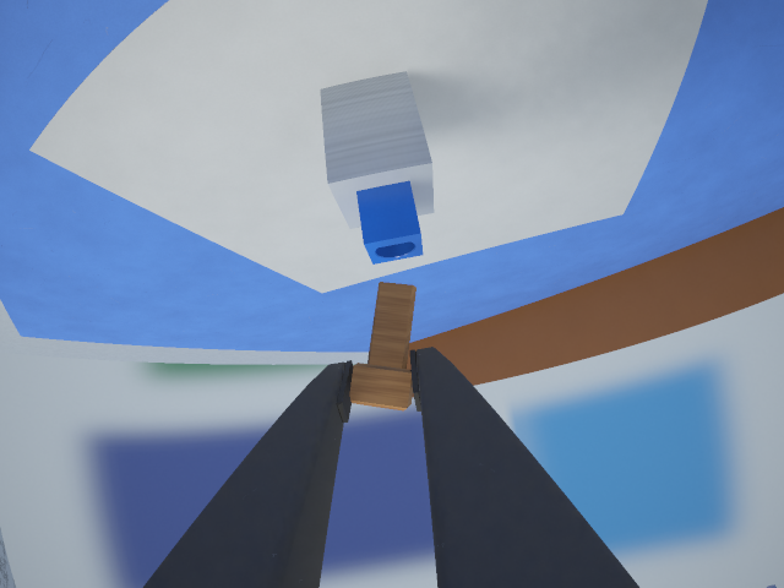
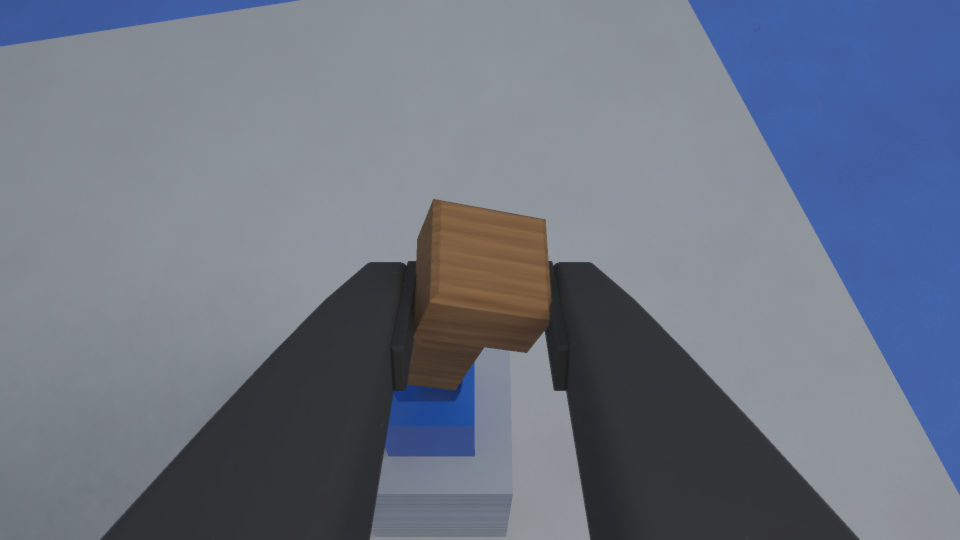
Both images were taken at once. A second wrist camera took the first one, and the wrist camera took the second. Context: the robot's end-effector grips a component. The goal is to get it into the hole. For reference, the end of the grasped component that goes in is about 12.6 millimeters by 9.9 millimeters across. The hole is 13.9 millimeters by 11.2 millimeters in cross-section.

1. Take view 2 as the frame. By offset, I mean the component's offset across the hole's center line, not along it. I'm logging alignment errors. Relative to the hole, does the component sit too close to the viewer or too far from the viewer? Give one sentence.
It sits too close to the viewer.

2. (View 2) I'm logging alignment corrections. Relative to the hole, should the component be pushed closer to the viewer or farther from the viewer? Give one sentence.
It should be pushed farther from the viewer.

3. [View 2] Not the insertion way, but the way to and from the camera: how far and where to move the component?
3.7 mm farther from the camera

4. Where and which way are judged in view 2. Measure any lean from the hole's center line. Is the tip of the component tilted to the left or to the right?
The tip is tilted to the left.

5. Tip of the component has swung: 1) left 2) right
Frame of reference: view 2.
1
